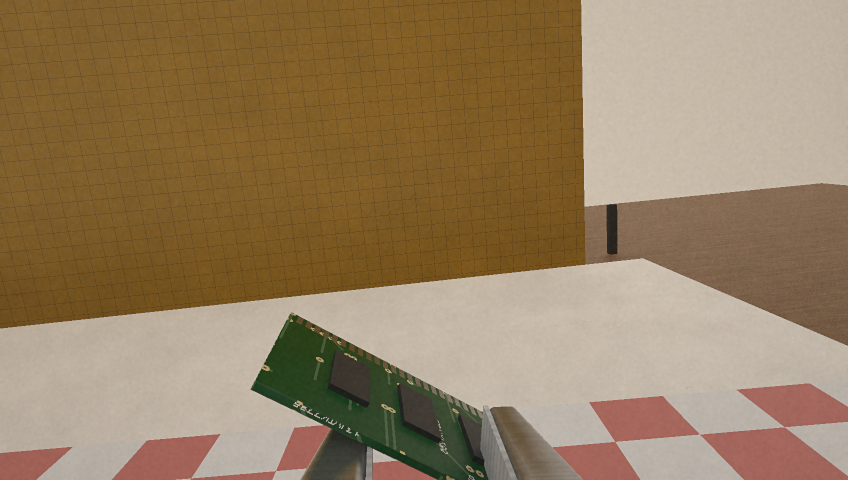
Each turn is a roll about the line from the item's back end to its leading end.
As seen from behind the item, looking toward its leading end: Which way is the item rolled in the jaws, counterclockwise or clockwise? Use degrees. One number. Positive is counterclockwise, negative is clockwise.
-29
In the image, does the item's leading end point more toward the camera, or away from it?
Away
